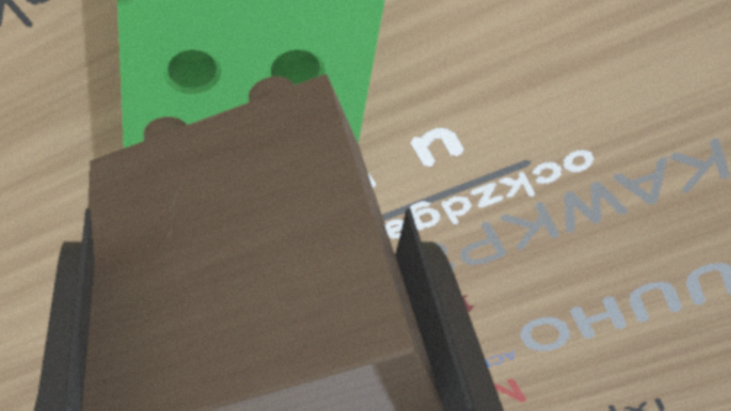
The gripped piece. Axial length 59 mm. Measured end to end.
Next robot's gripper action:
Swing the gripped piece's back end 3° left, pivoting on its leading end. Roll it 25° clockwise, as seen from its back end. Shift the gripped piece 6 mm right and 4 mm to the far side. Then push it straight in.

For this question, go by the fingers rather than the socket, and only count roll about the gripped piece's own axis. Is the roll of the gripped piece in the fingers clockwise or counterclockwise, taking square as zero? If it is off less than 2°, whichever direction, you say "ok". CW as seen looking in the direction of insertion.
Counterclockwise
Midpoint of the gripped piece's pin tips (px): (218, 112)
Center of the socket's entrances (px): (244, 71)
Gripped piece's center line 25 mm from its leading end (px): (234, 220)
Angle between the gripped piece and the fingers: 3°
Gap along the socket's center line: 16 mm
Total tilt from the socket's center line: 3°
